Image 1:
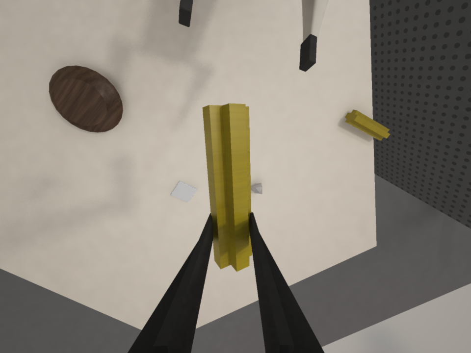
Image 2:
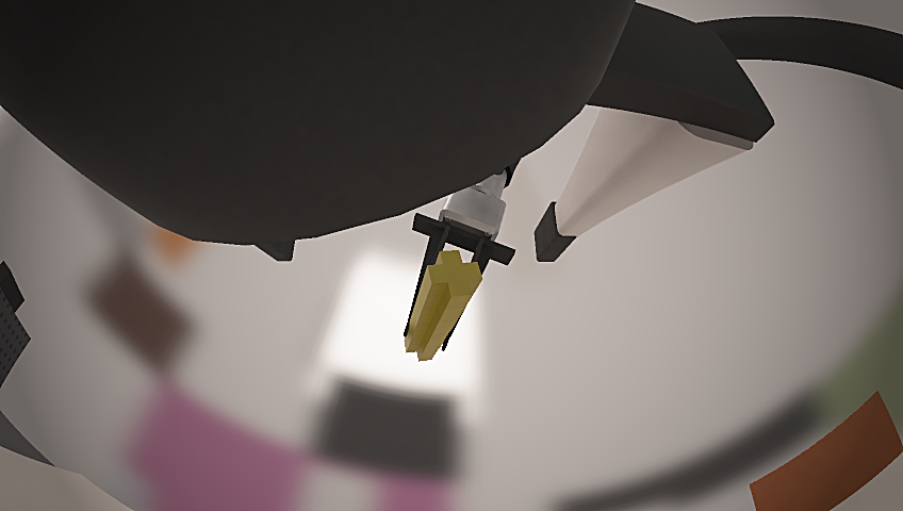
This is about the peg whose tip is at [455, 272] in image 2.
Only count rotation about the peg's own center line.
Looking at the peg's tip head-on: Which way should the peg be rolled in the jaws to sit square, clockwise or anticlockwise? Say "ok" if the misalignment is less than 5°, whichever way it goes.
Clockwise

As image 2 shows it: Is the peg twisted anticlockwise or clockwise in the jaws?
Anticlockwise
